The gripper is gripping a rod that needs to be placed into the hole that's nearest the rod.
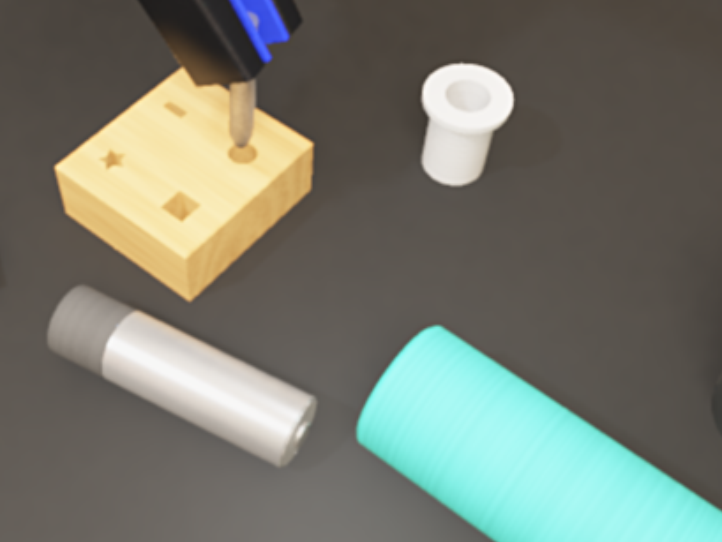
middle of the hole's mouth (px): [242, 152]
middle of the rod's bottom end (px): [240, 142]
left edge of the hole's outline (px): [228, 152]
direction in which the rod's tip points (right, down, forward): [-0.06, 0.53, 0.85]
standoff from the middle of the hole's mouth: 0.2 mm
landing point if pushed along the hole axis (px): [240, 143]
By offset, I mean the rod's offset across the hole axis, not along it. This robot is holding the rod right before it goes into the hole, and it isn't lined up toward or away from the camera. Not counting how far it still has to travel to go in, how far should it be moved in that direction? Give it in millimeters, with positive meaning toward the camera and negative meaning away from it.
+3.3 mm
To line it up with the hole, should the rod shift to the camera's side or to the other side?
the camera's side
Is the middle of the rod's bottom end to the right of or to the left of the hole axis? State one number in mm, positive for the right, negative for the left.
-0.4
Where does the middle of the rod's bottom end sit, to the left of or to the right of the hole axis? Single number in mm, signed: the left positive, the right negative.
0.4
